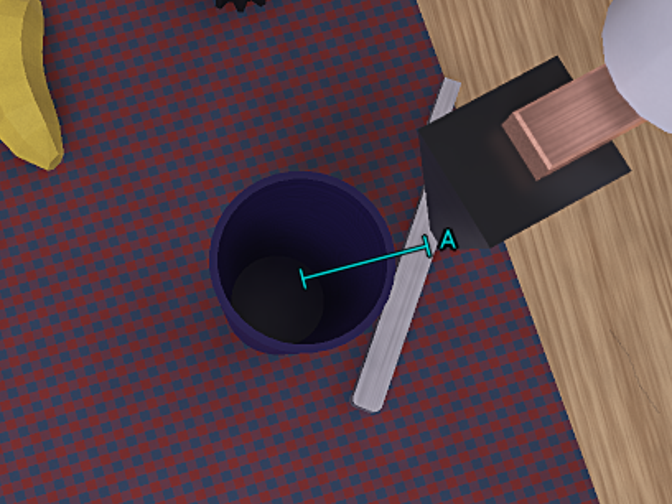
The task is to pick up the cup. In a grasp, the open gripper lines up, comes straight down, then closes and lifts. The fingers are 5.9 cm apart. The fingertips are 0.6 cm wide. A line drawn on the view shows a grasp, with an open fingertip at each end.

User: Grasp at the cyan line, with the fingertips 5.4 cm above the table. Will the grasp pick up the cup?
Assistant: Yes.
